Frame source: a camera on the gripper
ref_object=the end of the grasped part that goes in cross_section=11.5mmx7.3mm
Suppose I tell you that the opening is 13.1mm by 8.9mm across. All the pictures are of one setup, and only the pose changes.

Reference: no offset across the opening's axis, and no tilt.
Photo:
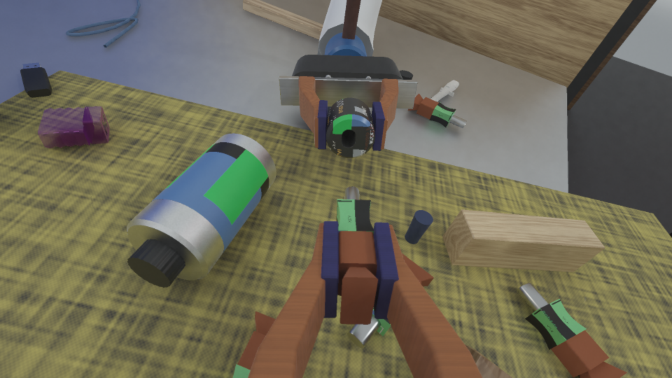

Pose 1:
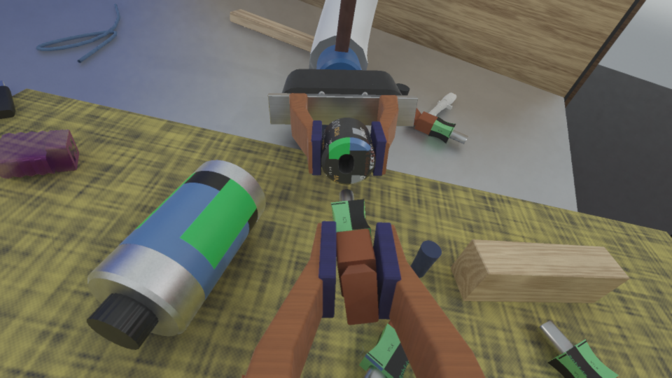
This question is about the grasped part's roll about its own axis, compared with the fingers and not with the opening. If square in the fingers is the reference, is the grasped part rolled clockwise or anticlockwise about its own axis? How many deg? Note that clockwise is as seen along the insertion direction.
7.6 degrees anticlockwise
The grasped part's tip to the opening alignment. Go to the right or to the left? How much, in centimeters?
0.2 cm right
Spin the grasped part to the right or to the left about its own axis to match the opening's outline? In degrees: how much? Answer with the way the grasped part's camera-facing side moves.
7.5 degrees right
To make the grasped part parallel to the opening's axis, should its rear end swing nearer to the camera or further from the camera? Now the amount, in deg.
1.3 degrees further
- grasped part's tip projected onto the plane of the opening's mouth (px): [343, 166]

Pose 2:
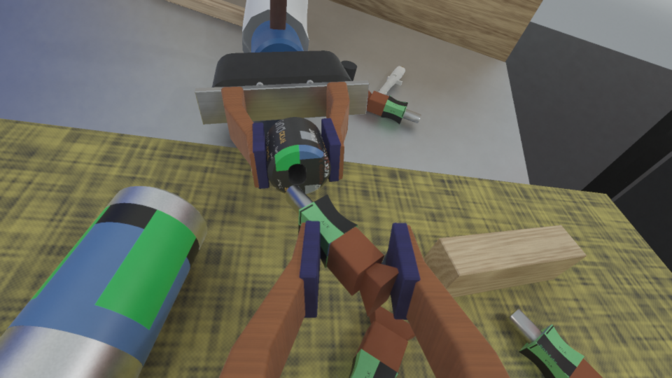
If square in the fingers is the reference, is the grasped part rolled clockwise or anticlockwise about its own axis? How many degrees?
5.4 degrees clockwise
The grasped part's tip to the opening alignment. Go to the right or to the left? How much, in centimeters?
0.4 cm right
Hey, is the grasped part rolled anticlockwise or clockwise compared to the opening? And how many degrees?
0.0 degrees
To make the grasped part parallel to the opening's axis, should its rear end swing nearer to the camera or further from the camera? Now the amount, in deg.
11.9 degrees nearer
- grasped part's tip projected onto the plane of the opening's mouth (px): [289, 175]

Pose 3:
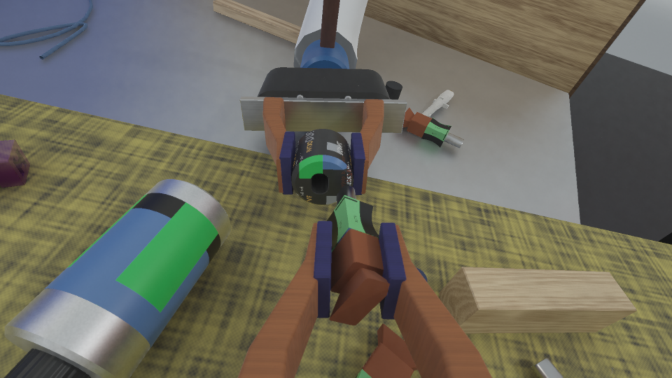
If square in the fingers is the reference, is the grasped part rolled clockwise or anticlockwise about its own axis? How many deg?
26.4 degrees clockwise
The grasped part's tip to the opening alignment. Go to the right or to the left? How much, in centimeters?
1.3 cm left
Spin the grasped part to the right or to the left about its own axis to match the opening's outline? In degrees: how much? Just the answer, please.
26.4 degrees left
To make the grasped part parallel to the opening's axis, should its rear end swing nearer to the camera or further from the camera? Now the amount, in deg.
1.1 degrees nearer
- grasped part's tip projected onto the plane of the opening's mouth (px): [344, 186]

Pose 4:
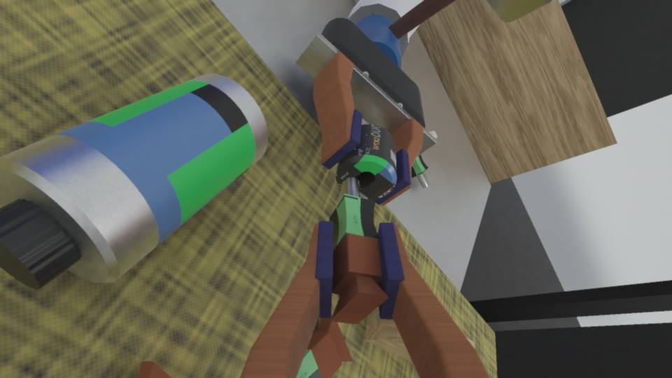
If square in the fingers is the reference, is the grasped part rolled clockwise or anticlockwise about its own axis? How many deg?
19.4 degrees clockwise
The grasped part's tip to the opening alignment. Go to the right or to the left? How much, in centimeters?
0.7 cm right
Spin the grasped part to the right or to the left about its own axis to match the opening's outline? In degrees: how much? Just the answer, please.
19.0 degrees right
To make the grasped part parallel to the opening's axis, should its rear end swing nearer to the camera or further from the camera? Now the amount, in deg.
4.4 degrees nearer
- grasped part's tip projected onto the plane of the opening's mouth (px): [351, 171]

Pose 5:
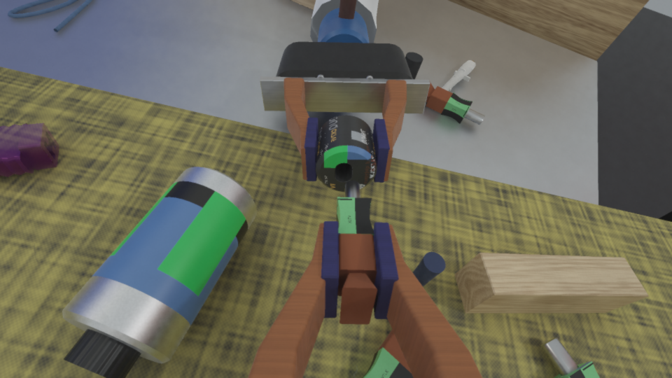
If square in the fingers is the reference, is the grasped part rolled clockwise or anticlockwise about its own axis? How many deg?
0.0 degrees
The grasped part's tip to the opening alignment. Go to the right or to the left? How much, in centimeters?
0.4 cm left
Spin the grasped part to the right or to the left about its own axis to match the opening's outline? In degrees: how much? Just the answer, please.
0.6 degrees left
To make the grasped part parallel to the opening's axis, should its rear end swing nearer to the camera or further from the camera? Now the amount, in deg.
0.0 degrees
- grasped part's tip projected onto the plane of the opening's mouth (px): [351, 173]

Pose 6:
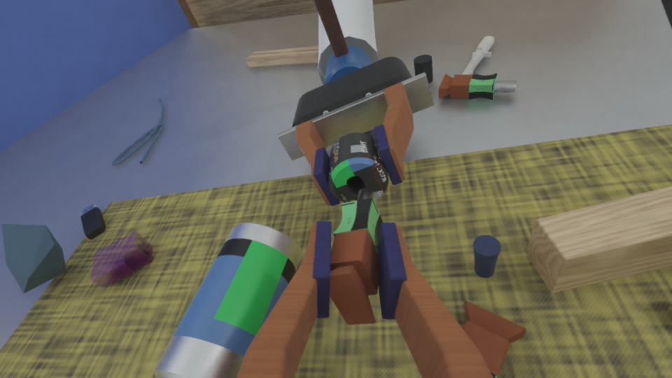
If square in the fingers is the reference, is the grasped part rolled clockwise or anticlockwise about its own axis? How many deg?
24.0 degrees anticlockwise
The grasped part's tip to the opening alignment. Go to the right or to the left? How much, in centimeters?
0.5 cm left
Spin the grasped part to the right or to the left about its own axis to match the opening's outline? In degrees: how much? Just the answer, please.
1.5 degrees left
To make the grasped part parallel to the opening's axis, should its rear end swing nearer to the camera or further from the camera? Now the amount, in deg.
1.5 degrees further
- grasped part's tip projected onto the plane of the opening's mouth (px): [366, 182]

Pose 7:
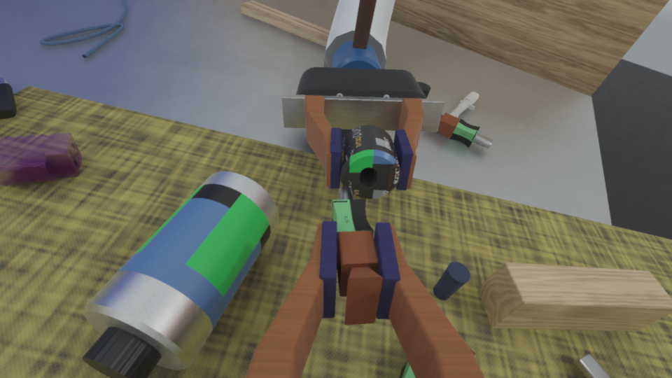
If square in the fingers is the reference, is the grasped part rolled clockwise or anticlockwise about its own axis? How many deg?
0.0 degrees
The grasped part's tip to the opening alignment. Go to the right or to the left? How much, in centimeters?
1.3 cm right
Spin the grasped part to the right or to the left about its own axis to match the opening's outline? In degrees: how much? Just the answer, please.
0.0 degrees
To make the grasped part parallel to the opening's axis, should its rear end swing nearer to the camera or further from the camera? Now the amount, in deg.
0.8 degrees nearer
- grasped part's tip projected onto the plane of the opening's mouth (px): [344, 181]
